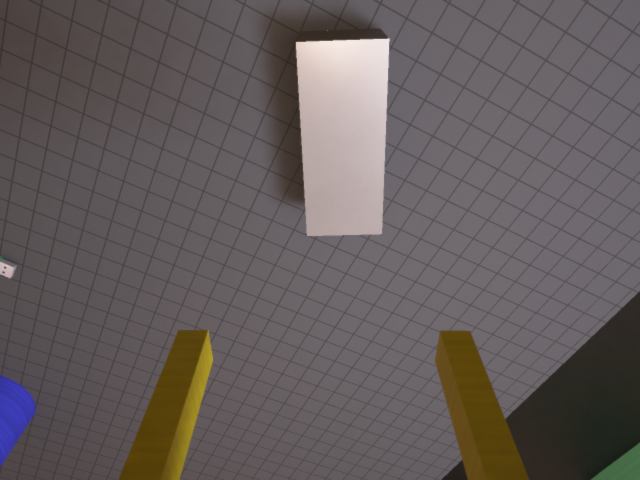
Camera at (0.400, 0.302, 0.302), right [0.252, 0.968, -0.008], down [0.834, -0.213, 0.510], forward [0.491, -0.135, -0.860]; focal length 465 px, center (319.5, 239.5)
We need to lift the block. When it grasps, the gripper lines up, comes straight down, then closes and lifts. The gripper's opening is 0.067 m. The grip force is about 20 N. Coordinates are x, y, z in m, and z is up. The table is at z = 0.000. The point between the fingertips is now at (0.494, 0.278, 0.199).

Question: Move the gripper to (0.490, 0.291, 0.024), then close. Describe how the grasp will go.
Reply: It's held firmly, and lifts cleanly.

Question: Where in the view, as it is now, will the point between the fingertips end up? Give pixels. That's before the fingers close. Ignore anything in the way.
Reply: (343, 135)

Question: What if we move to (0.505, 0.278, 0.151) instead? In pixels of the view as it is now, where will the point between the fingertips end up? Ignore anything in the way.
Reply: (330, 279)

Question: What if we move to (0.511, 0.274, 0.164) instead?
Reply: (324, 313)
